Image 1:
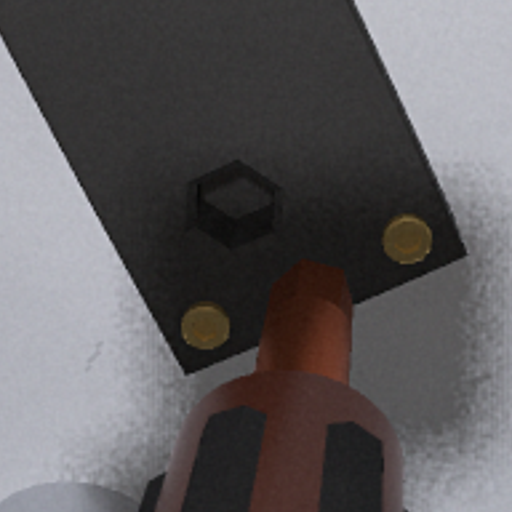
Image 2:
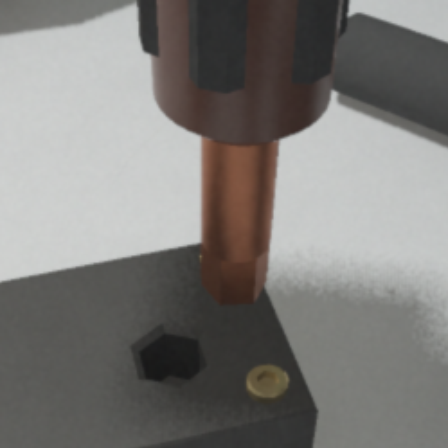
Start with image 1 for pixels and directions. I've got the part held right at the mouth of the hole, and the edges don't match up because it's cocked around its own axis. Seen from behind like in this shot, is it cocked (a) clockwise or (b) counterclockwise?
b
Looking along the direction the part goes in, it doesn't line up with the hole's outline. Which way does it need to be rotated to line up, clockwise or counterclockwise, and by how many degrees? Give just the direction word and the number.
clockwise 19.7
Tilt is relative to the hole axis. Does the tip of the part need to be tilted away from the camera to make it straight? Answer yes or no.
yes
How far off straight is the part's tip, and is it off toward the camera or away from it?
2.5°, toward the camera
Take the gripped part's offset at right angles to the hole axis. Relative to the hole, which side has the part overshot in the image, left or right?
Right
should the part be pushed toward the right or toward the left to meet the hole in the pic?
toward the left
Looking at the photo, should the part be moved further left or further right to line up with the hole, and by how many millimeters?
Further left, 9.1 mm
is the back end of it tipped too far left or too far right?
left
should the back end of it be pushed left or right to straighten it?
right
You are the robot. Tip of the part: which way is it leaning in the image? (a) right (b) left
a
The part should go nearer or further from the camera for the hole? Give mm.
Nearer, 7.0 mm.
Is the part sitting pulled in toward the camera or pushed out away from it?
Pushed out away from the camera, 7.0 mm.
